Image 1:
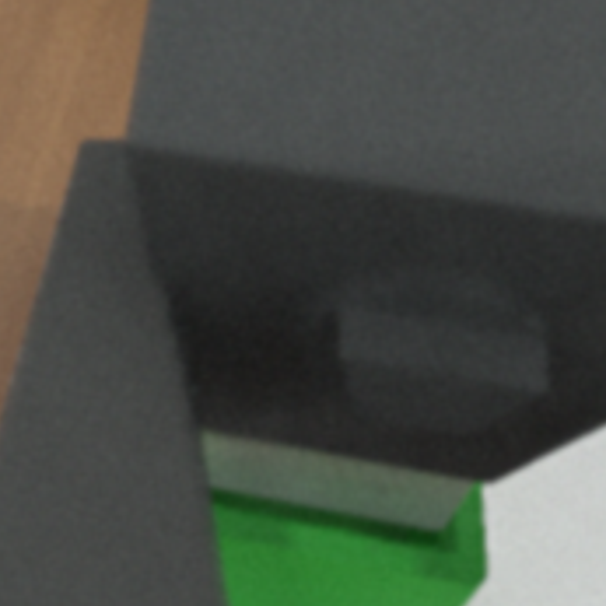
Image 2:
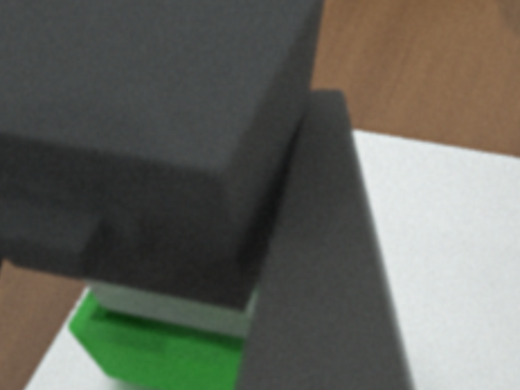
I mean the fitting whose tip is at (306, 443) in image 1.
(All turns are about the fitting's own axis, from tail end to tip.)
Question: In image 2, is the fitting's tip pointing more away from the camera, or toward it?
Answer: away
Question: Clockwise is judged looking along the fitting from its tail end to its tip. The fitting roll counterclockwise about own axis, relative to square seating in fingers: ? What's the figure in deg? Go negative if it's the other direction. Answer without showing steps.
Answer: -13
